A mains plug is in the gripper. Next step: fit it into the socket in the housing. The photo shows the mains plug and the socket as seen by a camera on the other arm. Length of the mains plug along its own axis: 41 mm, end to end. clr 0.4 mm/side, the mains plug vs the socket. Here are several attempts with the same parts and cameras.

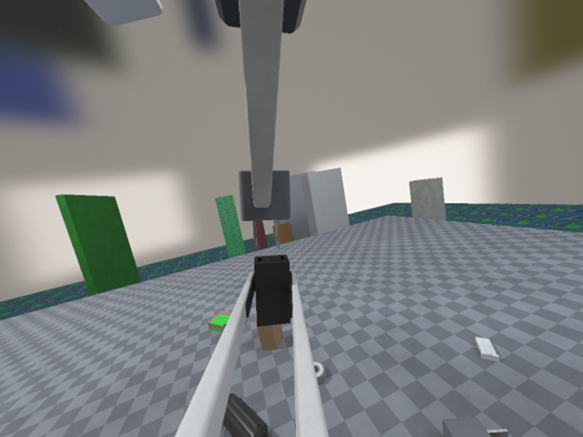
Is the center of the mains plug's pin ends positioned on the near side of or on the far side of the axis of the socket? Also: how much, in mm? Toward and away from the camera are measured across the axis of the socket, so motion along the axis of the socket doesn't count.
1 mm to the far side
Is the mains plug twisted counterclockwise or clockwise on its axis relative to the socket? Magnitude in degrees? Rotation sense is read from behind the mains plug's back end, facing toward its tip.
0.0°
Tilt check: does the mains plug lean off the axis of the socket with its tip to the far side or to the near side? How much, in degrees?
0.0°
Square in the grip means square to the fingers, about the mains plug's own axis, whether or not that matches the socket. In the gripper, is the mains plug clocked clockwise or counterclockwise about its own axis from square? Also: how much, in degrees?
0.0°
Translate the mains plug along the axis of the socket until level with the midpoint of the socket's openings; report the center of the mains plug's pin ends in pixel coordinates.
(267,258)

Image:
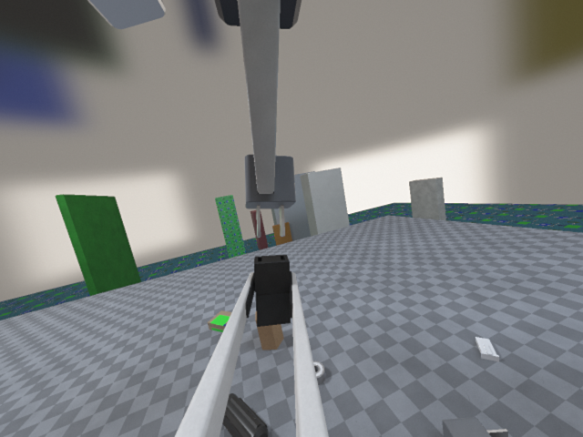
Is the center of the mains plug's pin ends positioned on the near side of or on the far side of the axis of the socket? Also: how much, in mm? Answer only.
5 mm to the near side
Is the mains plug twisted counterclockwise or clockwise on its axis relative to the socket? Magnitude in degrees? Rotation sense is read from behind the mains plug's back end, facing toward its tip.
5.0° counterclockwise
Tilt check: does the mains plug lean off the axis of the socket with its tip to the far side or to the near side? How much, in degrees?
16.2° to the near side
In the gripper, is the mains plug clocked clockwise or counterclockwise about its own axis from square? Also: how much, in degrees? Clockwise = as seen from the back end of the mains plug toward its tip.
6.1° counterclockwise
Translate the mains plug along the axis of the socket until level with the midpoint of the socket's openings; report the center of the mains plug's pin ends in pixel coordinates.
(271,261)

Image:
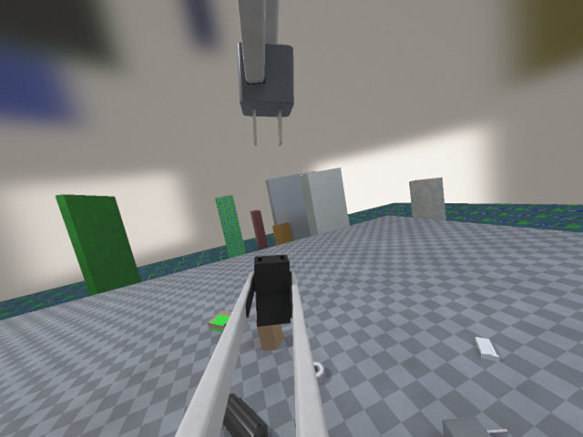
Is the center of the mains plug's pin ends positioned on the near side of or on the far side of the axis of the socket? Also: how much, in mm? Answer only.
0 mm
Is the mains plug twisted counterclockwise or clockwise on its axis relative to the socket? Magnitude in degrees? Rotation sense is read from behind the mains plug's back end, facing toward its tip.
0.0°
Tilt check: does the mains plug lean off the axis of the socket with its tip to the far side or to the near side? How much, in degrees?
0.0°
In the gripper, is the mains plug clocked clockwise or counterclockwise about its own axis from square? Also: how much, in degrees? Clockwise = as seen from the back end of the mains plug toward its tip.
14.5° counterclockwise
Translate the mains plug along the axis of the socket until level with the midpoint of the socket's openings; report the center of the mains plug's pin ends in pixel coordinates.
(271,258)
